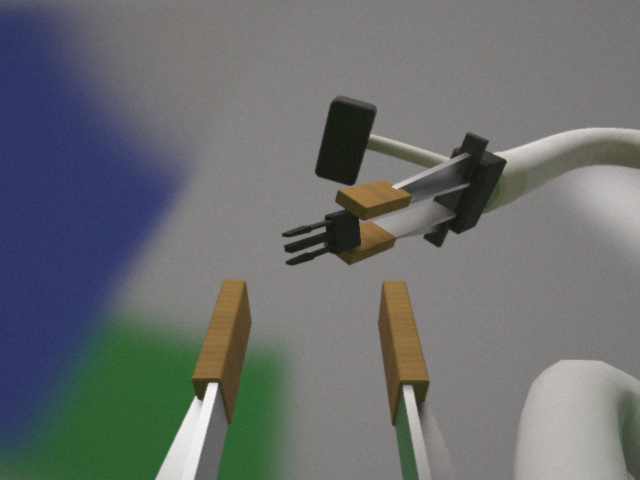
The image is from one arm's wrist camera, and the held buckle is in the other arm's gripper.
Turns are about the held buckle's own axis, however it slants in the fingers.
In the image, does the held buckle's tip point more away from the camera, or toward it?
toward

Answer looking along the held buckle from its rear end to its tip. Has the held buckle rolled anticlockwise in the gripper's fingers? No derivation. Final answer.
no
